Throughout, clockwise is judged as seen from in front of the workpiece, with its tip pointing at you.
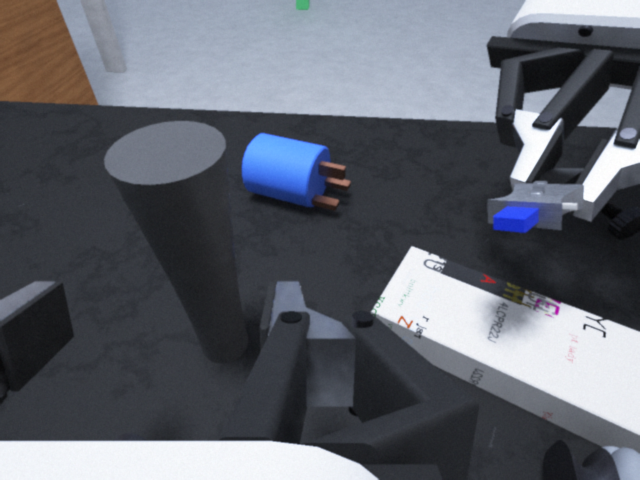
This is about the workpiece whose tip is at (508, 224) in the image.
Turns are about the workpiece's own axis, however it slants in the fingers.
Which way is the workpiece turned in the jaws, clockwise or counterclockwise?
counterclockwise
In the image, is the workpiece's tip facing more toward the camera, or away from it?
toward
